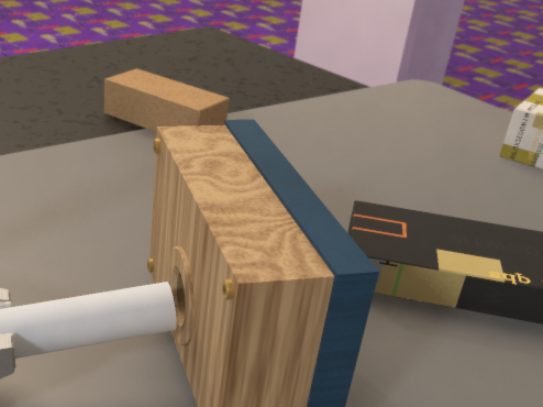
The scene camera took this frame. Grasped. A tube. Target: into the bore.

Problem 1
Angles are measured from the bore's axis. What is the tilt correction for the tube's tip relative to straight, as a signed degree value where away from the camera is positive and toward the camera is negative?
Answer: +3.2°
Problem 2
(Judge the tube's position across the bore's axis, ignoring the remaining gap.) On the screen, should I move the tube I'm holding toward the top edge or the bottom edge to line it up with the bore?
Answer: top
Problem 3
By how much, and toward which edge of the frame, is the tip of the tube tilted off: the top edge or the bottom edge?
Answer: 5.0° toward the top edge
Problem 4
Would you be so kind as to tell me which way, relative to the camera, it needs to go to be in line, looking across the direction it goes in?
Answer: Away from the camera
